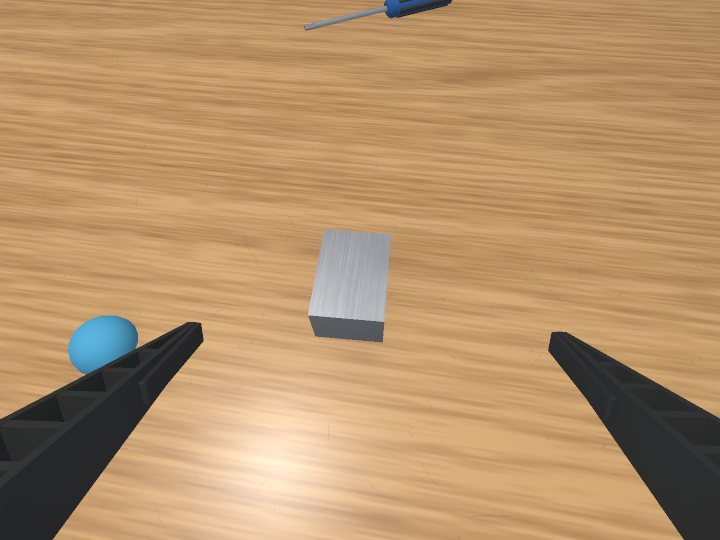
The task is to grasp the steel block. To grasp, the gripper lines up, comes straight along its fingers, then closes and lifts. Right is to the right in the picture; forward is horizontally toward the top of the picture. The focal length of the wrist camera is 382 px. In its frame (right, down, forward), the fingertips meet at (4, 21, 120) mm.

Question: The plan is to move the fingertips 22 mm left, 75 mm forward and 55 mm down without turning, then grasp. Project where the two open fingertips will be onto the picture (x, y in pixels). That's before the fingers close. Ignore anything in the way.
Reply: (229, 239) and (429, 243)

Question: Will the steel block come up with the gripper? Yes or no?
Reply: Yes

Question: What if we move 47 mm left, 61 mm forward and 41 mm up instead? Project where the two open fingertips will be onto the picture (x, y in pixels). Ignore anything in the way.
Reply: (45, 100) and (395, 101)

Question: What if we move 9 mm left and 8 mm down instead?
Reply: (185, 340) and (512, 349)

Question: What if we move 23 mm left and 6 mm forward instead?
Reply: (137, 313) and (471, 321)

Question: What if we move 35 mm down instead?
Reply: (235, 363) and (513, 372)

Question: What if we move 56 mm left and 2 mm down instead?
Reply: (35, 335) and (367, 344)

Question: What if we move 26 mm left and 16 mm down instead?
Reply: (148, 348) and (456, 357)

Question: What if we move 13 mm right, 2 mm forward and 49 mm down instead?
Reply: (275, 368) and (531, 375)
